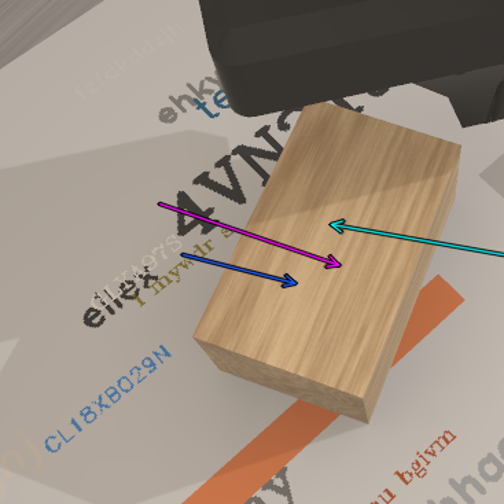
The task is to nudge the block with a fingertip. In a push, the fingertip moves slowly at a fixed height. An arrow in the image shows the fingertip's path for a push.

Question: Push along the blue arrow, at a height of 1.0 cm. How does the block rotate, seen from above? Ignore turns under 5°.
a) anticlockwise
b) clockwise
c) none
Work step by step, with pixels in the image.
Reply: The push goes from (182, 254) to (295, 283).
In the image, it goes mostly right.
The center of mass is at (338, 259). Projected to the push's height, it's at (340, 267).
The push's line passes below the center of mass.
Pushing right, below the center of mass, turns it counterclockwise.
Answer: a
